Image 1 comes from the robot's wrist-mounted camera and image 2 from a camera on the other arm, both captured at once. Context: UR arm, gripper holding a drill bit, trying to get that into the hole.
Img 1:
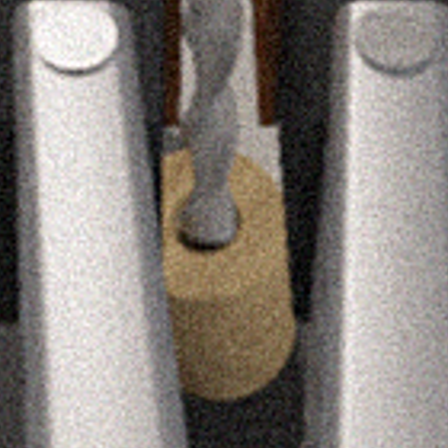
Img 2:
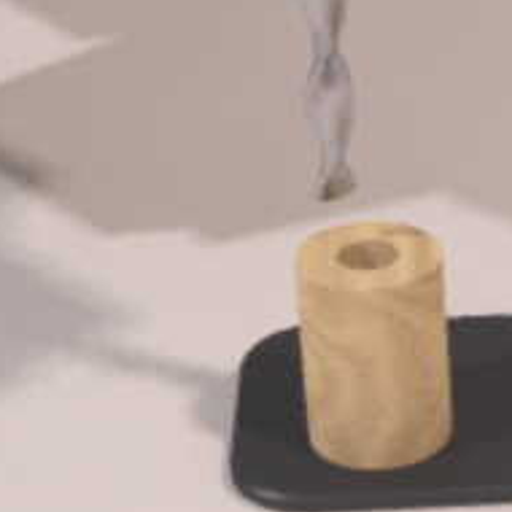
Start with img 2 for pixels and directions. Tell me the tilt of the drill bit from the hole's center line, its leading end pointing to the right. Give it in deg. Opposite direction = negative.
-1
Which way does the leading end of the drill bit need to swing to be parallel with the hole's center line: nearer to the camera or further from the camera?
nearer
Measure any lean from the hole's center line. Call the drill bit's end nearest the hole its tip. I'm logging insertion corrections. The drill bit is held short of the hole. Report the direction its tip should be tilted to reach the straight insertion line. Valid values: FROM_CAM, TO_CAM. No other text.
TO_CAM
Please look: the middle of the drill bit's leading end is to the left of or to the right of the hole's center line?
left
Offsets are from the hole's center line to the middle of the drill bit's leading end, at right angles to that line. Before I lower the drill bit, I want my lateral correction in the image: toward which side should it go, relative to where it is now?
The right.
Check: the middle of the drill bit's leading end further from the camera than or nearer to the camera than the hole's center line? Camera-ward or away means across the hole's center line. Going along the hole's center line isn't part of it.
further
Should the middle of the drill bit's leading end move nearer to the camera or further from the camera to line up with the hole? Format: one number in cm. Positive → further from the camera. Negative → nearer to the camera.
-0.3
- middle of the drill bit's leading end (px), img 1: (205,229)
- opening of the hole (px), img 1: (205,220)
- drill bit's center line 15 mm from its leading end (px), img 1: (208,127)
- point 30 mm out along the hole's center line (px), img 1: (181,48)
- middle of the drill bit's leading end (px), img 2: (334,192)
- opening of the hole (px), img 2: (368,255)
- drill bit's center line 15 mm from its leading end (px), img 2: (326,74)
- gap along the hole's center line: 0.6 cm
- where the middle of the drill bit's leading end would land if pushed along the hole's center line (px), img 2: (338,244)
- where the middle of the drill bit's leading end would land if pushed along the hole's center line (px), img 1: (210,261)
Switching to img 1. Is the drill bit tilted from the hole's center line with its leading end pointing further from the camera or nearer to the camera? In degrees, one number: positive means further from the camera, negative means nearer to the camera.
-6
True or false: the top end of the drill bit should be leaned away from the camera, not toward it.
False
